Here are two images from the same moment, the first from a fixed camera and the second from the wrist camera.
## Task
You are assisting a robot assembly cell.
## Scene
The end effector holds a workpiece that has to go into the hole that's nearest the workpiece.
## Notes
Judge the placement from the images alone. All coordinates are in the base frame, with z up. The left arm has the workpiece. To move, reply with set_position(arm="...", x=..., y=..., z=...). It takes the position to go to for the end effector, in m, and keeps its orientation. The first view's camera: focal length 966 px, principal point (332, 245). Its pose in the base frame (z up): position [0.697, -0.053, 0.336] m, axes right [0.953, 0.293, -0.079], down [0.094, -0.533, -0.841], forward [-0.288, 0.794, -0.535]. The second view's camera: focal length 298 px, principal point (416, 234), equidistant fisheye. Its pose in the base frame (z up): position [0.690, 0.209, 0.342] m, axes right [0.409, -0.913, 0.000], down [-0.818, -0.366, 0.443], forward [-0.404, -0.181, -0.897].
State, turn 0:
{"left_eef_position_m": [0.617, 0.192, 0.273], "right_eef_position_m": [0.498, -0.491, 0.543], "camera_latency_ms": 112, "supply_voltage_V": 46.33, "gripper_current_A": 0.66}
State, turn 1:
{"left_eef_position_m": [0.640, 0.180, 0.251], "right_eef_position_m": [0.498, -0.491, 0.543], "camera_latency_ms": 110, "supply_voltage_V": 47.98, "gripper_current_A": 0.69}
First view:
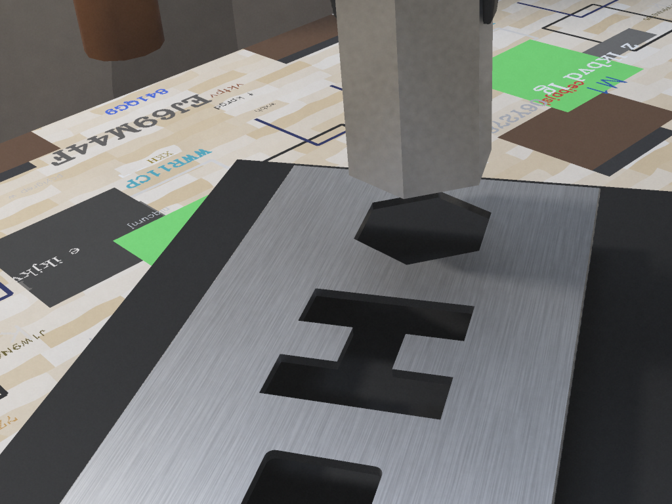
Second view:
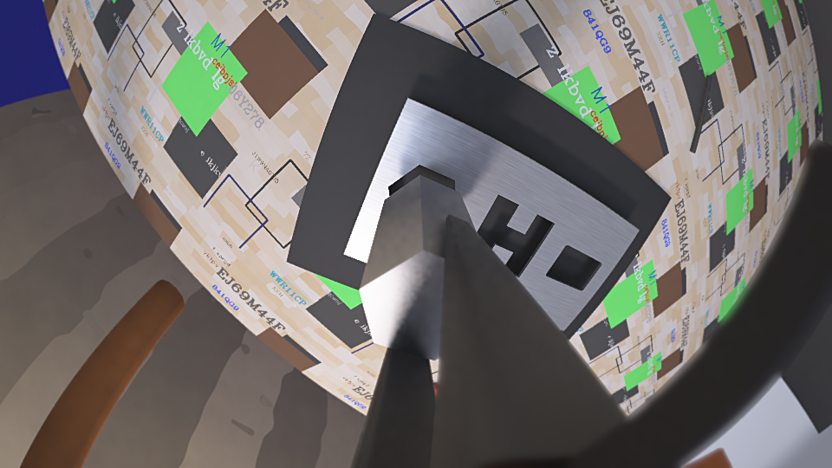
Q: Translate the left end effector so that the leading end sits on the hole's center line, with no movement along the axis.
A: set_position(arm="left", x=0.640, y=0.180, z=0.251)
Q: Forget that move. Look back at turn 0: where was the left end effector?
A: [0.617, 0.192, 0.273]
